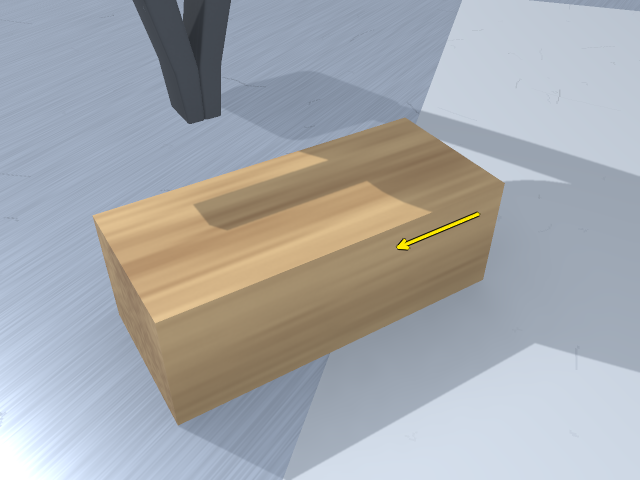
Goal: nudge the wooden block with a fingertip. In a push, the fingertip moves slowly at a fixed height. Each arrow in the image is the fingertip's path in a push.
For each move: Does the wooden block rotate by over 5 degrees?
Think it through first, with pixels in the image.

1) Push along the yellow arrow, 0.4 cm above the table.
Center of mass: (306, 250)
Path: (477, 214) to (398, 247)
The line of the push goes through the center of mass.
That leaves almost no lever to turn it.
Answer: No
